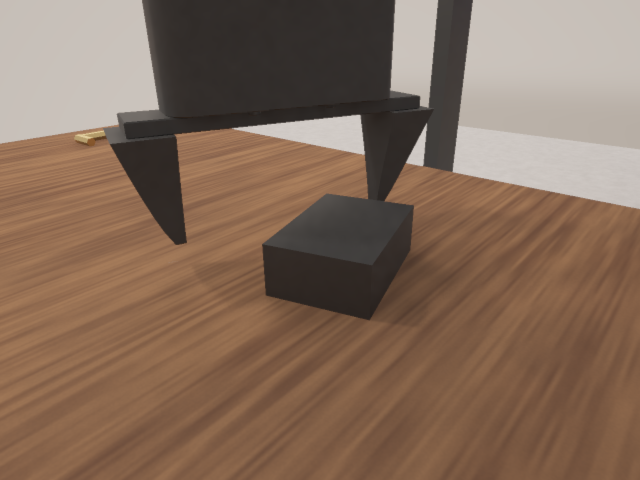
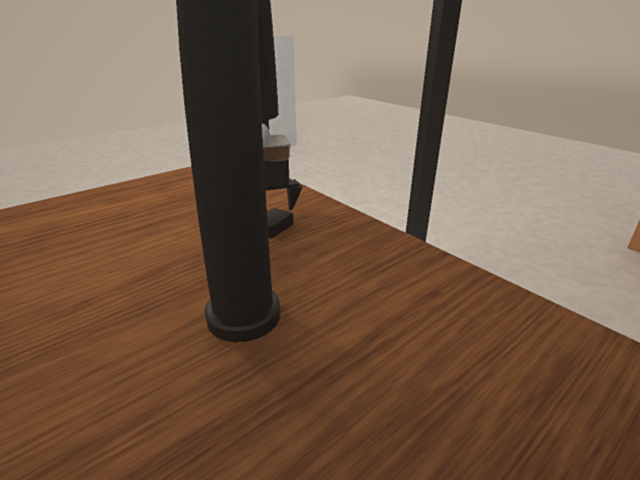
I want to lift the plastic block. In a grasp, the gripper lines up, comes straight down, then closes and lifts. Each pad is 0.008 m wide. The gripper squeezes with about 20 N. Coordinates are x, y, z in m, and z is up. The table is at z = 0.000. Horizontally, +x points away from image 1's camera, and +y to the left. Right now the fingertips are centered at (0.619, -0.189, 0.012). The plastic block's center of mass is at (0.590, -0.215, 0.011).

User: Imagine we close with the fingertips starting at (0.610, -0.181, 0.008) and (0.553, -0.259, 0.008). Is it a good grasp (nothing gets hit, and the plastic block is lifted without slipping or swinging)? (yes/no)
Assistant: yes
